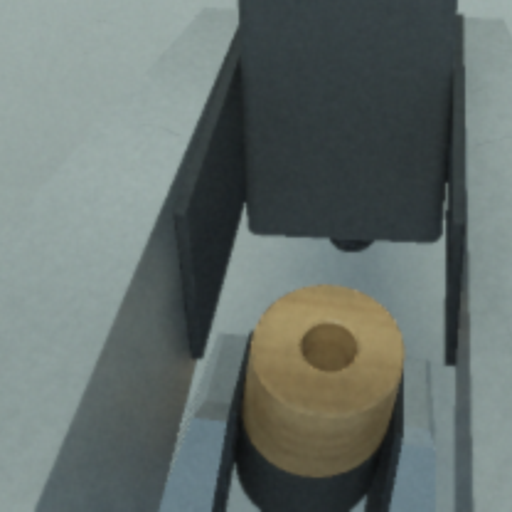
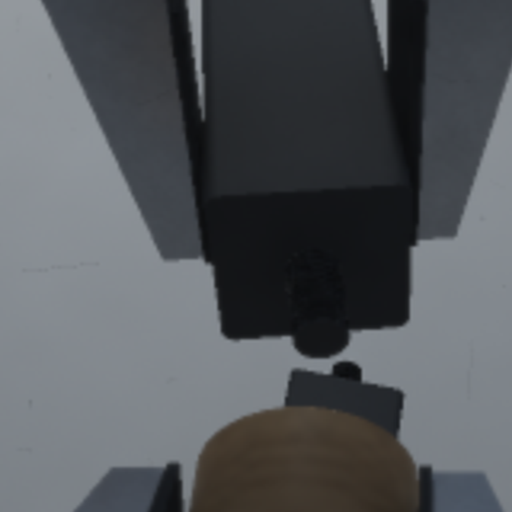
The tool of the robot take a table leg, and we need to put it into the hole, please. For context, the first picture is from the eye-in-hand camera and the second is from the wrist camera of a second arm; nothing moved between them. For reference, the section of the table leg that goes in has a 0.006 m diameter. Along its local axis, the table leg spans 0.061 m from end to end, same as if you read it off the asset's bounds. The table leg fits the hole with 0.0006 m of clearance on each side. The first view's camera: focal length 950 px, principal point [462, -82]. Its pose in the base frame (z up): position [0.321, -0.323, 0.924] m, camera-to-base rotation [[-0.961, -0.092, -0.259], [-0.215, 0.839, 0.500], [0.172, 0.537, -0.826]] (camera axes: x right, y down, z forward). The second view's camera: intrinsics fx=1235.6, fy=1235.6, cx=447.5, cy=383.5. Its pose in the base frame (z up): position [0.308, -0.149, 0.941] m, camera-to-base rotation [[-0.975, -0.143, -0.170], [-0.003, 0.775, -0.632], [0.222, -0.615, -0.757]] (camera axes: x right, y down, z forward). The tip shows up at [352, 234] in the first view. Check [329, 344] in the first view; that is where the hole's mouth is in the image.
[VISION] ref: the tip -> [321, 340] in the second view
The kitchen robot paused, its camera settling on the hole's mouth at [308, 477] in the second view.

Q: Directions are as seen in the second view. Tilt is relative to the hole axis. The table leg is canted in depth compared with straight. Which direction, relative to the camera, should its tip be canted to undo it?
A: Toward the camera

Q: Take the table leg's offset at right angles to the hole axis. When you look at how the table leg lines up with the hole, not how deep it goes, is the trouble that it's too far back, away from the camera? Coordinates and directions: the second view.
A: Yes

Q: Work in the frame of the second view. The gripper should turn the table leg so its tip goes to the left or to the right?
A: So the tip goes to the left.
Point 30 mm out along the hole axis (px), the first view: [366, 165]
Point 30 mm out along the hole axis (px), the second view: [326, 256]
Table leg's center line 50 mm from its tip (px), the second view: [289, 50]
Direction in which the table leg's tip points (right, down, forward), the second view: [0.15, 0.75, -0.64]
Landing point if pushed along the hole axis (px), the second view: [309, 484]
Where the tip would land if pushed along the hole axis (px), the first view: [331, 338]

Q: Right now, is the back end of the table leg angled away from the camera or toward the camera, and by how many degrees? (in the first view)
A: Toward the camera, 3 degrees
